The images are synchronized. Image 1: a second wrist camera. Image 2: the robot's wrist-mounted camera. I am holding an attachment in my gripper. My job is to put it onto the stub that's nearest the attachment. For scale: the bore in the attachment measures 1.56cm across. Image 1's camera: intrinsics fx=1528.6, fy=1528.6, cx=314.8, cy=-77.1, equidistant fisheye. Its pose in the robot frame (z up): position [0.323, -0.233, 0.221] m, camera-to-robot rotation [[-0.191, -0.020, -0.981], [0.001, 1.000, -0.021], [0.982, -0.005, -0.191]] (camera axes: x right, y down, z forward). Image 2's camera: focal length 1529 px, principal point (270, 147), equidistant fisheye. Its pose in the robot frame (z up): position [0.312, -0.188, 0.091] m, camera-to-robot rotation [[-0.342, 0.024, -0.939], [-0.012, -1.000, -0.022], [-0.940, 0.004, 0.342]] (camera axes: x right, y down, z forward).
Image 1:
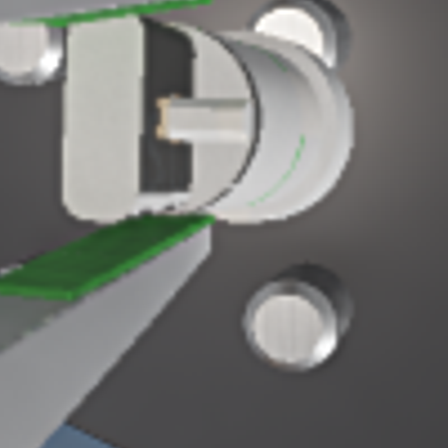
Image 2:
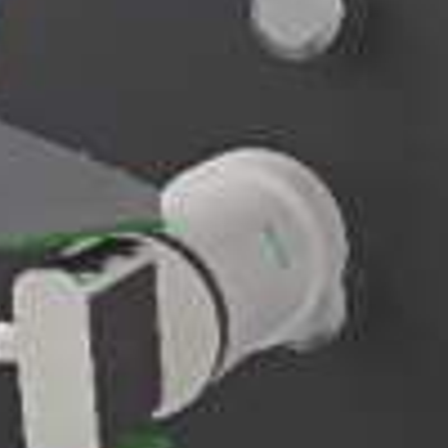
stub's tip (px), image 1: (287, 44)
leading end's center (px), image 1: (262, 127)
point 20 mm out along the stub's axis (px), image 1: (258, 52)
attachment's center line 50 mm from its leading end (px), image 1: (155, 118)
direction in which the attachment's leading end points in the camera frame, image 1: [0.22, 0.15, 0.96]
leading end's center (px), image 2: (257, 241)
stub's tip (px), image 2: (295, 304)
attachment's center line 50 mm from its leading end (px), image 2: (121, 330)
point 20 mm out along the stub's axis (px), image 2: (250, 321)
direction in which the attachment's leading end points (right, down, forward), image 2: [0.31, -0.15, 0.94]
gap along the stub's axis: 16.9 mm
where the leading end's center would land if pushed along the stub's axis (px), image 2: (295, 232)
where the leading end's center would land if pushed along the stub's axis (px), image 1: (286, 115)
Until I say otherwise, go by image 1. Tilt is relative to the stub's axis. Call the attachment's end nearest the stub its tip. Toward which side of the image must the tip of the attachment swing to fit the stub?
Left
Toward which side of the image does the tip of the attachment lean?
Right
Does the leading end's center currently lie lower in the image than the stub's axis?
yes
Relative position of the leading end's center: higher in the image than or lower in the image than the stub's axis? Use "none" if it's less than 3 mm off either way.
lower
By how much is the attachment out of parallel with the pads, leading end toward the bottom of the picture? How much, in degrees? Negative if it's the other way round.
8.7
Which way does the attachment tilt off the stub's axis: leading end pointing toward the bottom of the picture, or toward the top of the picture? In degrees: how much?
down, 7.4°
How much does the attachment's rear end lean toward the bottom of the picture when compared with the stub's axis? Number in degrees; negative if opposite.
-7.4
